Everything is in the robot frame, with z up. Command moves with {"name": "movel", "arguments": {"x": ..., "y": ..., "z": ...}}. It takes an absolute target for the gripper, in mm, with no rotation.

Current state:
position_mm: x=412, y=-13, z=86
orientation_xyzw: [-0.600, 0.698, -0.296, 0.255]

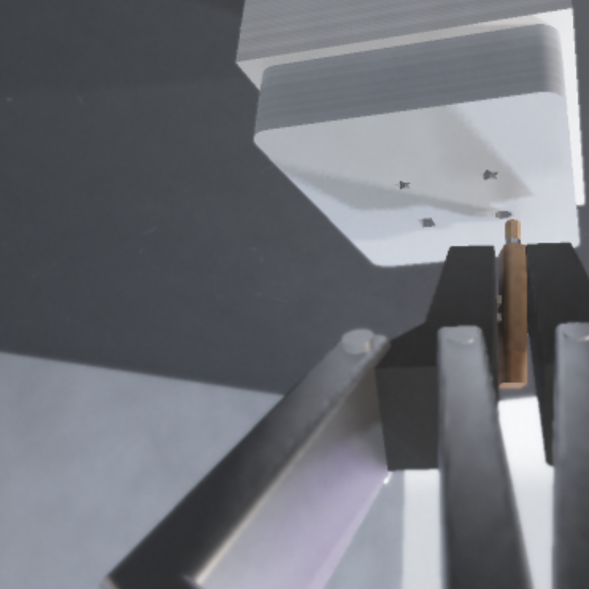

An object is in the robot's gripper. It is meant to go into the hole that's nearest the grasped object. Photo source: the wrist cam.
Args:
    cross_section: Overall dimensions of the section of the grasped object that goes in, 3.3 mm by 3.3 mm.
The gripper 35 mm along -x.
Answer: {"name": "movel", "arguments": {"x": 377, "y": -13, "z": 86}}
